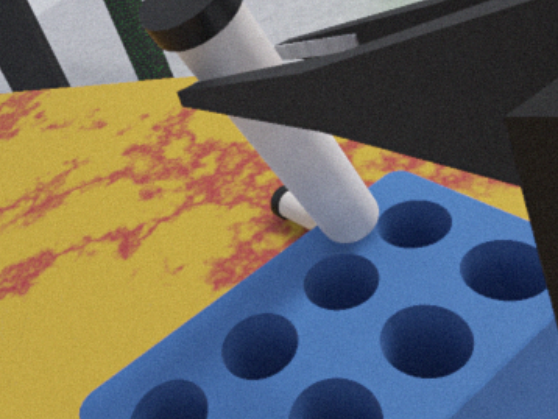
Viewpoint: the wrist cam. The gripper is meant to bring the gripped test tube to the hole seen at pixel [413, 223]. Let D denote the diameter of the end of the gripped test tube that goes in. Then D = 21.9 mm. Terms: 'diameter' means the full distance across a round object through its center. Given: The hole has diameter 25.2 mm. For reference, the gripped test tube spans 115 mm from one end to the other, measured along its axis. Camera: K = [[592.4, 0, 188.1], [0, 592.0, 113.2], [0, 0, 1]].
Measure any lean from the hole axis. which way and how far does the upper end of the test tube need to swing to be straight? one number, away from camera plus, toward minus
+17°
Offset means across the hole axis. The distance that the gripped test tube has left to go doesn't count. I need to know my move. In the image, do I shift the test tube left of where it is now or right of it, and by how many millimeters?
Right of it, 21 mm
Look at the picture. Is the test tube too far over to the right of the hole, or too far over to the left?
left
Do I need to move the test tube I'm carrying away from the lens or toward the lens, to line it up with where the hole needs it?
I need to move it toward the lens.
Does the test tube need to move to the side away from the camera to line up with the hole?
No
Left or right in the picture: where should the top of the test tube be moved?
Right
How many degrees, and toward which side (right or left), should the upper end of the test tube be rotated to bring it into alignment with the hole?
11° to the right
